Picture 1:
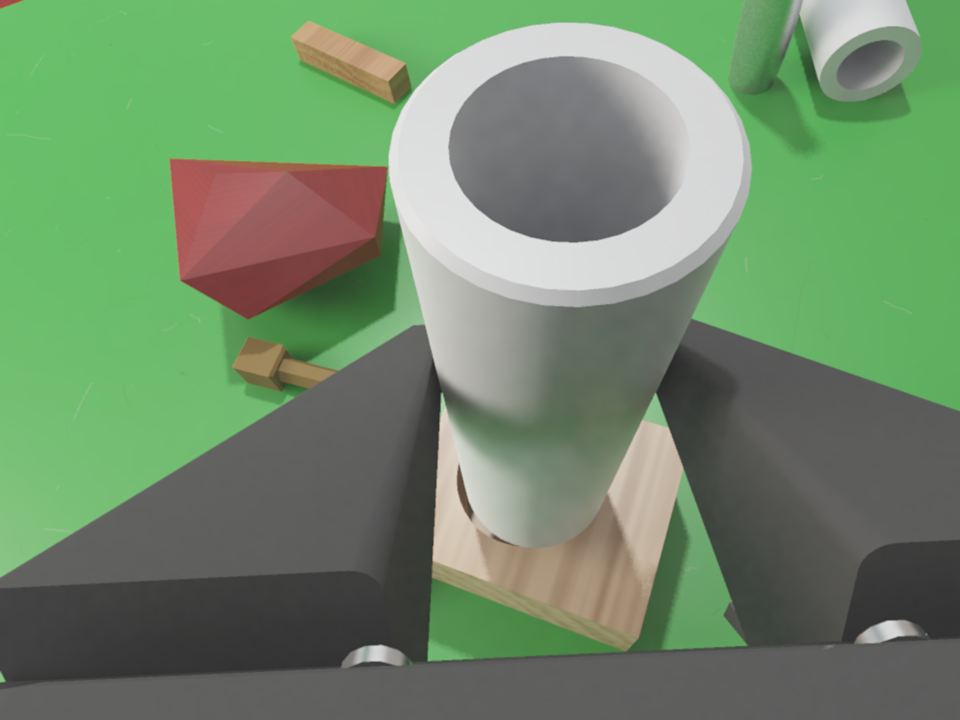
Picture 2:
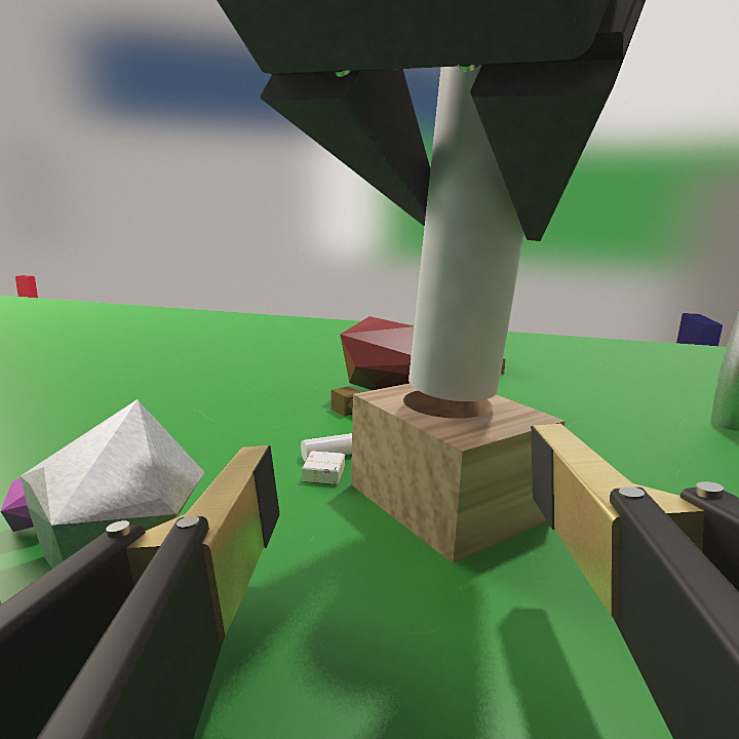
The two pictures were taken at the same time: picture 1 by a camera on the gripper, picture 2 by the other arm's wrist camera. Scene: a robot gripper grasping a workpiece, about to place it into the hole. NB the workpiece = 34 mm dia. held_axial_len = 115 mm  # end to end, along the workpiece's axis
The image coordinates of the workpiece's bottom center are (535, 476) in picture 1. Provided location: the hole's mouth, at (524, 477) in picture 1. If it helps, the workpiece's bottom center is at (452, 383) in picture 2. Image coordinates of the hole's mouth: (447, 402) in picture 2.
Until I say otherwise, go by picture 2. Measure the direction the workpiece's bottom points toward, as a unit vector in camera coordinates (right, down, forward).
[-0.07, 0.93, 0.35]
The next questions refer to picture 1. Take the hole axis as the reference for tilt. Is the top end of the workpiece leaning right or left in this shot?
Right.
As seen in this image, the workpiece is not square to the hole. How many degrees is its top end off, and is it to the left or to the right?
4 degrees, to the right
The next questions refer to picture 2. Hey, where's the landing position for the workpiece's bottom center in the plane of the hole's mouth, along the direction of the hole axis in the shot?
(451, 405)
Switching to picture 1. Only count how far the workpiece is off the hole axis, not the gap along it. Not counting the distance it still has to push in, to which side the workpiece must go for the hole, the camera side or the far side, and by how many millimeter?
To the far side, 3.1 mm.
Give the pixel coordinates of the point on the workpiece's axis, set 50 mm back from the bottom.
(542, 399)
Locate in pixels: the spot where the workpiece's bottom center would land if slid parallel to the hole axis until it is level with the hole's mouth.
(536, 487)
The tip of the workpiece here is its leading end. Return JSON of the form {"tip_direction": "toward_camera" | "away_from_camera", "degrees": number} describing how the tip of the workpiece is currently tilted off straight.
{"tip_direction": "away_from_camera", "degrees": 2}
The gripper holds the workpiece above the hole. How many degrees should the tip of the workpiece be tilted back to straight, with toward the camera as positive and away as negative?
+2°
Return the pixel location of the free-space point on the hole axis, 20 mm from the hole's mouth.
(518, 451)
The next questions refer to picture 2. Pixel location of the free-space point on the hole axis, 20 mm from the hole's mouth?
(450, 353)
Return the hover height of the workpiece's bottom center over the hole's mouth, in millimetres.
8.9 mm
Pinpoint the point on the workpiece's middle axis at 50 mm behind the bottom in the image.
(470, 252)
